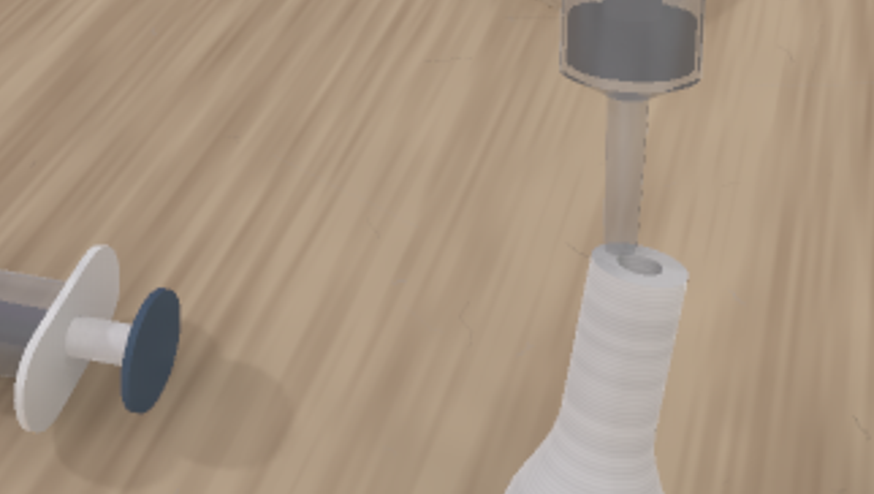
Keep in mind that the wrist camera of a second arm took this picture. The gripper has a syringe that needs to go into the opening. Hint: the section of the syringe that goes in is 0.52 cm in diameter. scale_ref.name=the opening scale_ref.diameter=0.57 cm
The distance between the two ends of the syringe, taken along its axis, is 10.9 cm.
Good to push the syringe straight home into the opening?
No. Tilt the syringe's rear end 8° to the right and 2° further from the camera, pivoting on its leading end. Move the syringe 3 mm to the right and 2 mm nearer to the camera. Then slide it straight in.
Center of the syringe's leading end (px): [620, 248]
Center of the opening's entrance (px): [639, 264]
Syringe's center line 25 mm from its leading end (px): [630, 53]
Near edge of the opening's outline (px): [638, 273]
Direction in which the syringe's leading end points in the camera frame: [-0.02, 0.98, 0.18]
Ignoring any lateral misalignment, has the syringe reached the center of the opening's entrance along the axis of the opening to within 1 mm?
Yes
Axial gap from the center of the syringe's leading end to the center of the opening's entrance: 0 mm
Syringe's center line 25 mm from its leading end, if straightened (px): [659, 55]
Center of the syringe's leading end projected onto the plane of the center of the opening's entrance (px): [619, 251]
